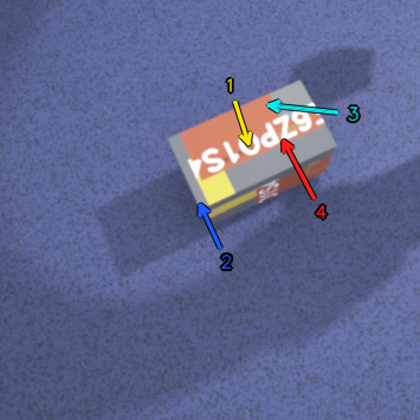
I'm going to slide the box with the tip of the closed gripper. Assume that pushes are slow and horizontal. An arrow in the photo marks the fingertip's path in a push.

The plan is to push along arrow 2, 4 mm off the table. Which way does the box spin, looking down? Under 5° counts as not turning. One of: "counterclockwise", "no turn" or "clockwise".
clockwise
